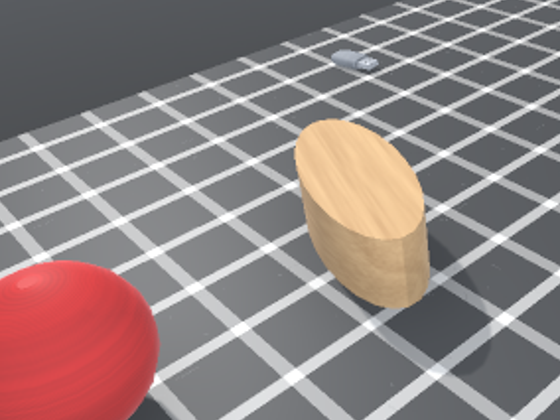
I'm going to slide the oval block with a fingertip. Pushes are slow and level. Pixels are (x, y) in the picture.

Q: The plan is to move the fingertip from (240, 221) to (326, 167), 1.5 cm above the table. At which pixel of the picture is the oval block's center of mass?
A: (359, 204)

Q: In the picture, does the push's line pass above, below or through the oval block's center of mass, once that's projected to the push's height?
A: Above it

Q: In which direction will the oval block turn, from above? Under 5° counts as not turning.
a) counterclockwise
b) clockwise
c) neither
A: b
